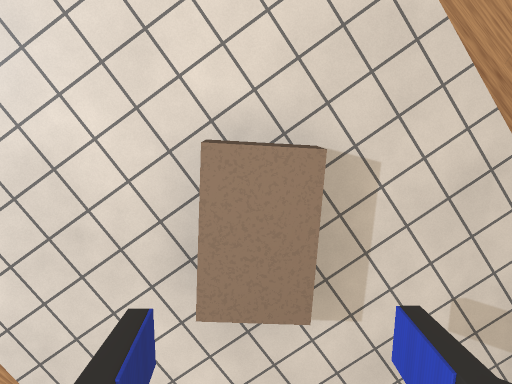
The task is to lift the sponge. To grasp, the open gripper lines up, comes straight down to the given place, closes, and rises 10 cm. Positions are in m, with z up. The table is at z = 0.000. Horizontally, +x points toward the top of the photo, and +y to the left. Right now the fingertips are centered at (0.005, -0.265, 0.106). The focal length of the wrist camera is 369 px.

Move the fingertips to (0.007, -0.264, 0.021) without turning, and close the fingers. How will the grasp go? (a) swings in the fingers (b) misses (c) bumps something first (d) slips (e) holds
e
